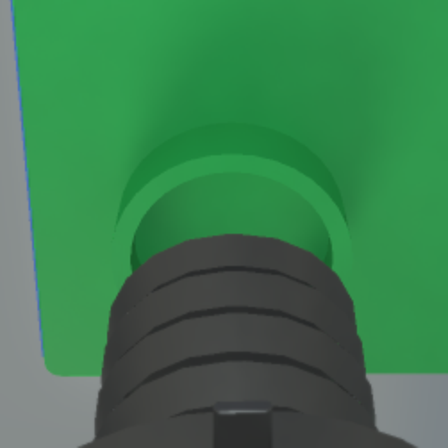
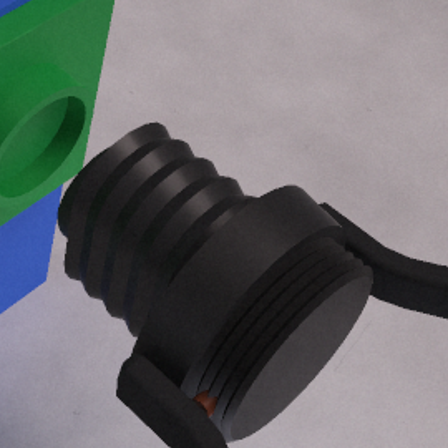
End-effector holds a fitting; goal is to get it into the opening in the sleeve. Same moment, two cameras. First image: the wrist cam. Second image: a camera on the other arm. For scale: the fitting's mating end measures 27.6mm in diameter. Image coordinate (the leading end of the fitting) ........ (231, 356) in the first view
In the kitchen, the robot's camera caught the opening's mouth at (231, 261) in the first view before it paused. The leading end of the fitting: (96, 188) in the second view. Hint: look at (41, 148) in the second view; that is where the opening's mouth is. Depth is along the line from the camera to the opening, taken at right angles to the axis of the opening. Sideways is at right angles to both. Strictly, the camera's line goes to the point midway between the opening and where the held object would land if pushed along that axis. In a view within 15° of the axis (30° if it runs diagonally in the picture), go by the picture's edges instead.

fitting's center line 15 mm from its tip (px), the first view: (234, 443)
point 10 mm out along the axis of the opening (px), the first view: (231, 302)
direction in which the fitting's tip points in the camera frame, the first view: [-0.03, -0.38, 0.92]
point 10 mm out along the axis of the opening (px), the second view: (69, 171)
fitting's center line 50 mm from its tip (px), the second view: (260, 324)
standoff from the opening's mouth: 18.9 mm
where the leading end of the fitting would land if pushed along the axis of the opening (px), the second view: (42, 142)
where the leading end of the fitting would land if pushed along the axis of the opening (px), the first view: (231, 273)

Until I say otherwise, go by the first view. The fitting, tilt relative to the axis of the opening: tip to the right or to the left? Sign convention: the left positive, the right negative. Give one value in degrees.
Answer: +1.3

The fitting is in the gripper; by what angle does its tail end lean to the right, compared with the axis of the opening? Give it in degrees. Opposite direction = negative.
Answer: +1.3

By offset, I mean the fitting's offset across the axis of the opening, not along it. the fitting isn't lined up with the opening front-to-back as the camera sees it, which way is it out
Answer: back, away from the camera

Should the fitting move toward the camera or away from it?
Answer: toward

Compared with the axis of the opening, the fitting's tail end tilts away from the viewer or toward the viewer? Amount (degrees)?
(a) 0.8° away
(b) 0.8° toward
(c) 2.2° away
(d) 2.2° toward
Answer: c

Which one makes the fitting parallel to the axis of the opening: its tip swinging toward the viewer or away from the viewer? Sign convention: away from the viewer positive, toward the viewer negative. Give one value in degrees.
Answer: +2.2

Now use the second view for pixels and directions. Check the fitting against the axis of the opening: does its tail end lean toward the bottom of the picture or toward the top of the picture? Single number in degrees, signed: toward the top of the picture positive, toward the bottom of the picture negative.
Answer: +0.2
